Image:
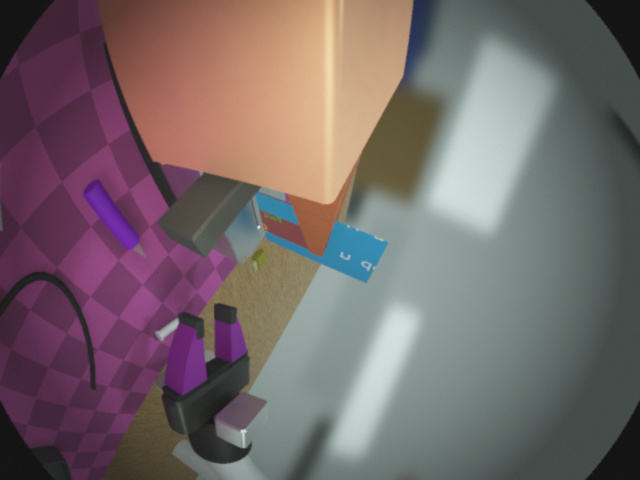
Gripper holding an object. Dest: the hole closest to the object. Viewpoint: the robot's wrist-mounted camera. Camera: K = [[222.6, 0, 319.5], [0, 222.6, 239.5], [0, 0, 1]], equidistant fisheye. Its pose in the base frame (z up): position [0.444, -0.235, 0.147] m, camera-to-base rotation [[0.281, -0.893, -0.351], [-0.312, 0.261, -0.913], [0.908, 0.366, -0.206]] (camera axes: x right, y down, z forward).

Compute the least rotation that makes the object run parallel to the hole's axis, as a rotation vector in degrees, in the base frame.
[0, 0, 0]

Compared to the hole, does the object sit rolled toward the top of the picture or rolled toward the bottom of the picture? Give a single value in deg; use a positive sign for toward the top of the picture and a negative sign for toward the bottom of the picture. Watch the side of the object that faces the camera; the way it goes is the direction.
-2

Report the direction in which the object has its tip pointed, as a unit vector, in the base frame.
[0.01, -0.01, -1.00]

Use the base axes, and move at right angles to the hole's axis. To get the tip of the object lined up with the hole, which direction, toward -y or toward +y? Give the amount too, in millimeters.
9 mm +y

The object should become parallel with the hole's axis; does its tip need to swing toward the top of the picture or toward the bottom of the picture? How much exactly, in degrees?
1° down

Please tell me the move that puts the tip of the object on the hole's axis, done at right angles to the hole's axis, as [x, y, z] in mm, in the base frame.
[11.9, 8.5, 0.0]

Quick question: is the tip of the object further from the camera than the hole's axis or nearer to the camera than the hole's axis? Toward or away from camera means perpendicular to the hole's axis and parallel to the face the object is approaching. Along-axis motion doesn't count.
further

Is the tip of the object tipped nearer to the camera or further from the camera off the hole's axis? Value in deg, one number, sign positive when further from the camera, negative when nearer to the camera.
0
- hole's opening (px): (252, 201)
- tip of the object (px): (261, 218)
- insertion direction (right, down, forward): [-0.91, -0.37, 0.21]
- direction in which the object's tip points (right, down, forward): [-0.90, -0.37, 0.21]
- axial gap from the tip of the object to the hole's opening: 5 mm
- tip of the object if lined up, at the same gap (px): (257, 203)
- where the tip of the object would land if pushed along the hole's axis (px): (256, 216)
